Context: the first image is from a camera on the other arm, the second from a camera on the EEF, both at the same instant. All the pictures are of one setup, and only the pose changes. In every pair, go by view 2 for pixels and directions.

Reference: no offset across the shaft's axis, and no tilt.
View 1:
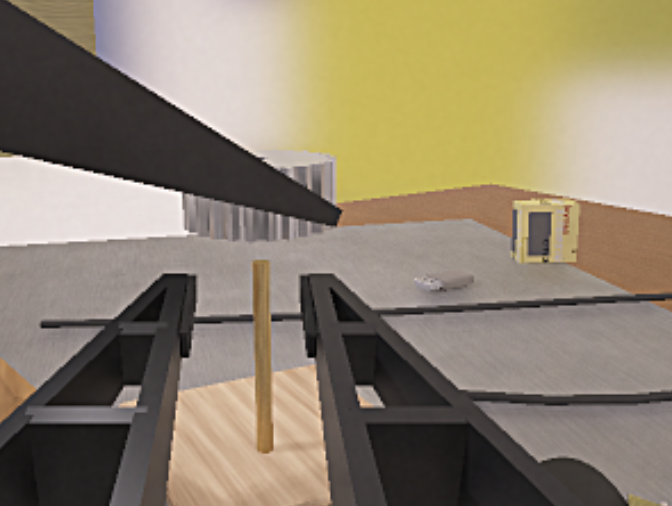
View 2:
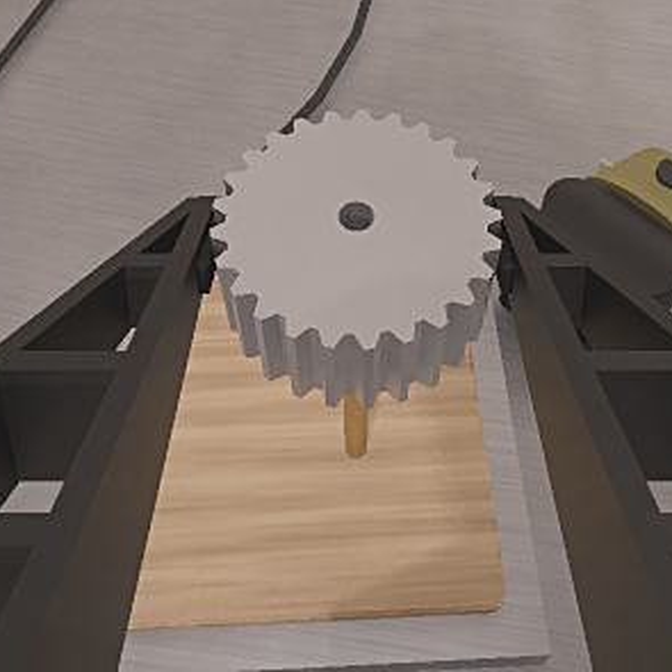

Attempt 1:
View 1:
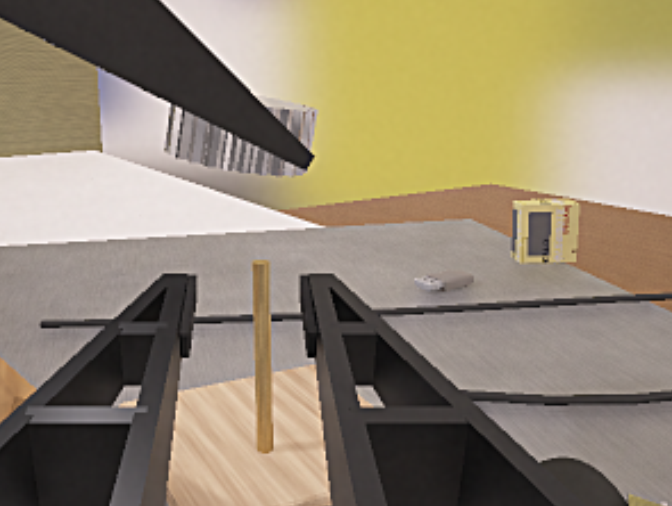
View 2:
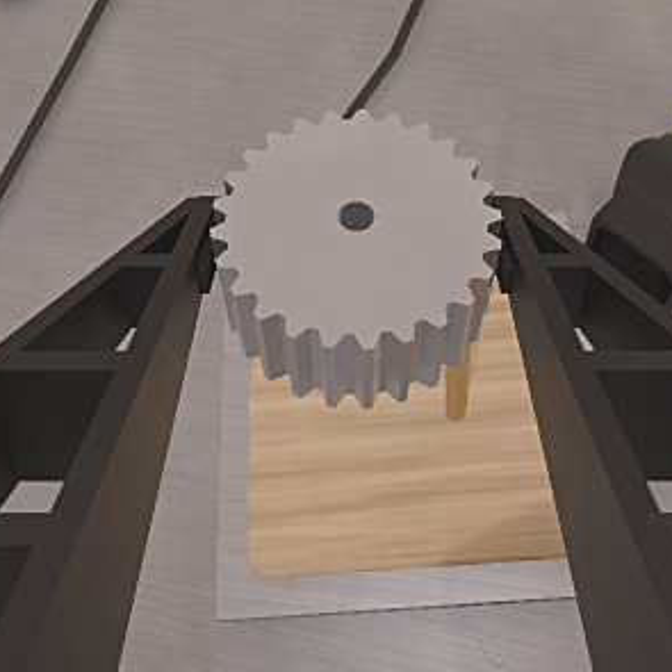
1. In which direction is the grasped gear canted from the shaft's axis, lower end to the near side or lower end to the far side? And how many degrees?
near side, 9°
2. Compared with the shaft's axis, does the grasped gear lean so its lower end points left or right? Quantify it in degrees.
left, 5°
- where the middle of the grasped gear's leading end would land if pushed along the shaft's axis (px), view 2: (368, 337)
